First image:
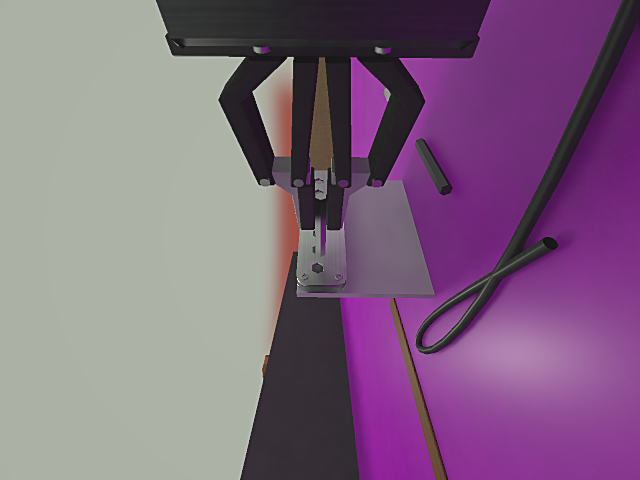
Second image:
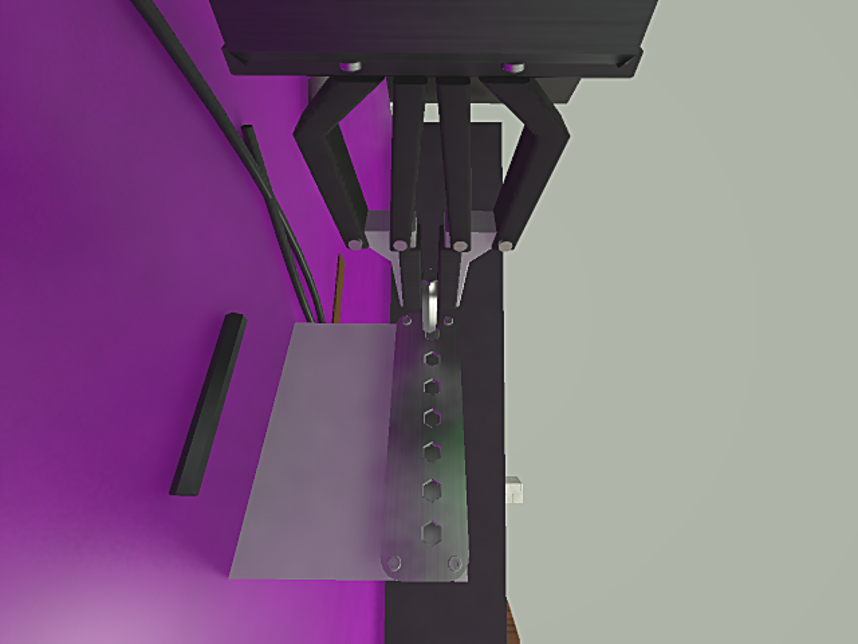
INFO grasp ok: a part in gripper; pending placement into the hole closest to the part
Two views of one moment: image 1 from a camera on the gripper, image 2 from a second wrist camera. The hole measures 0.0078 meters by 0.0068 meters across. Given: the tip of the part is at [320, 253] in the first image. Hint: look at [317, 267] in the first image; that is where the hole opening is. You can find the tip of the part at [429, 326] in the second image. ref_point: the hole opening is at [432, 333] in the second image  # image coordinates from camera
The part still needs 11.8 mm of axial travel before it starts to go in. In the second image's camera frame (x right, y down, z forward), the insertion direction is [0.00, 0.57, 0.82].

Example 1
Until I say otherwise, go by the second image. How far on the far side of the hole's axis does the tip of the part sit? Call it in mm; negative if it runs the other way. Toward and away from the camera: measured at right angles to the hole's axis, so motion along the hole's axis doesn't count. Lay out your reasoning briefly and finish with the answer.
The second image: leading end at [429, 326], hole at [432, 333]
The first image: leading end at [320, 253], hole at [317, 267]
Let g be the gap along the axis, d the offset away from the second image's camera, and s the offset to the right in the second image
s ≈ -1.7 mm
In the second image it looks 3.2 mm out along the axis: 0.53 g + 0.85 d + 0.01 s = 3.2
In the first image it looks 9.3 mm out along the axis: 0.54 g - 0.84 d + 0.02 s = 9.3
Solving: g = 11.8 mm, d = -3.5 mm
So: -3.5
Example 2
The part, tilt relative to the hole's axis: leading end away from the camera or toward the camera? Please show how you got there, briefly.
If it were straight, the part would be seen about 33° from end-on
It's seen about 26° from end-on
Its back end leans 33 - 26 = 7° toward the camera, so its leading end points away from the camera
So: Away
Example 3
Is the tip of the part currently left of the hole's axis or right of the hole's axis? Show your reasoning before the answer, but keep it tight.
Leading end at [429, 326], hole at [432, 333]
Gap along the axis ≈ 11.8 mm
Pushed straight in, it lands at [429, 339]
Its miss has a component of 3.2 px left
Scale that way ≈ 1.91 px/mm
Offset = 3.2 / 1.91 = 1.7 mm
So: Left
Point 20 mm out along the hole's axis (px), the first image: [317, 250]
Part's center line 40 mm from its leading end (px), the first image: [320, 203]
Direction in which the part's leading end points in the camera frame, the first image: [0.00, 0.72, 0.69]
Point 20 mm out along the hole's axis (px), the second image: [432, 311]
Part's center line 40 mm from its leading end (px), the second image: [429, 282]
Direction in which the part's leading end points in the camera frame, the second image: [-0.01, 0.47, 0.88]
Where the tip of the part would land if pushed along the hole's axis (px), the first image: [320, 263]
